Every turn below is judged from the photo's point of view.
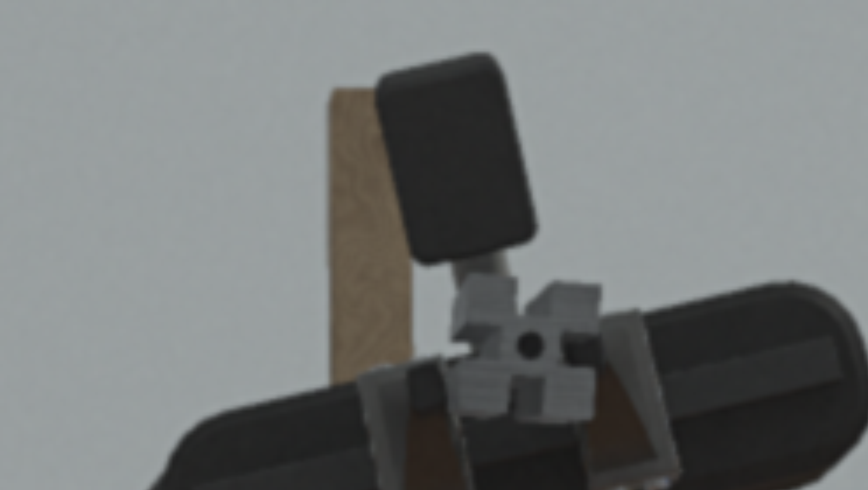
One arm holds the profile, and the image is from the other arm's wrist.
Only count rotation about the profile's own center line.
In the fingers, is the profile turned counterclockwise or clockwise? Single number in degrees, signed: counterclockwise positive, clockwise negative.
-17.8
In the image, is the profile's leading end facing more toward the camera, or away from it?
Toward
